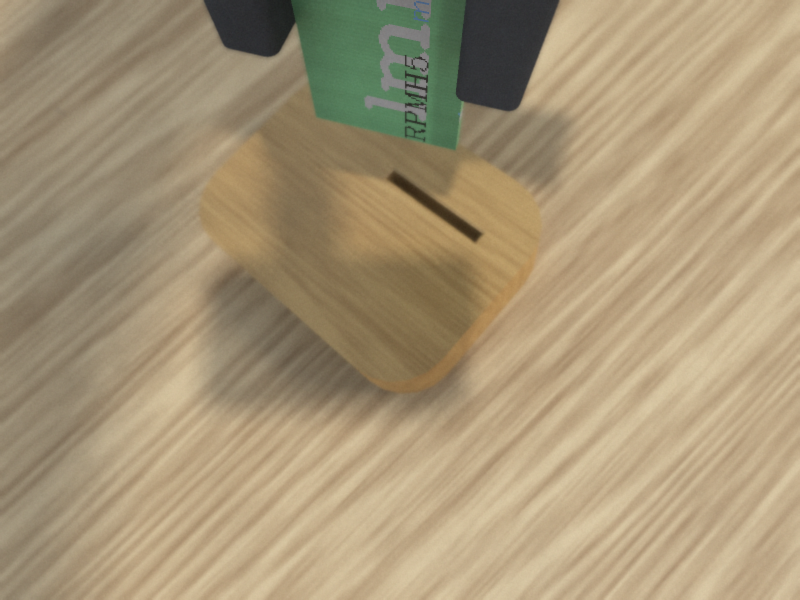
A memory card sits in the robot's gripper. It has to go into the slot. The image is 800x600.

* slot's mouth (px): (432, 204)
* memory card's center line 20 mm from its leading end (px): (381, 25)
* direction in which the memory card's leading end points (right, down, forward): [0.01, 0.40, 0.91]
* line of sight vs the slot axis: 29°
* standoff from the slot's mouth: 25.4 mm
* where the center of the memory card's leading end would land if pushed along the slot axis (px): (408, 203)
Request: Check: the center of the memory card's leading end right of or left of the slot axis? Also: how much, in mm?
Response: left, 4.9 mm
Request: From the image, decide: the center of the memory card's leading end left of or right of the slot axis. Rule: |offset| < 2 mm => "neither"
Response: left
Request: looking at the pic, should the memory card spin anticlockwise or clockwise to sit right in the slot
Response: clockwise
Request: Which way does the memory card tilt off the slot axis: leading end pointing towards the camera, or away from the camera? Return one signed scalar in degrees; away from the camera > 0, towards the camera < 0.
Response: -4
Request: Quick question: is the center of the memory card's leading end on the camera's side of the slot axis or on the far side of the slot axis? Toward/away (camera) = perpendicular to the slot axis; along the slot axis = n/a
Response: far side
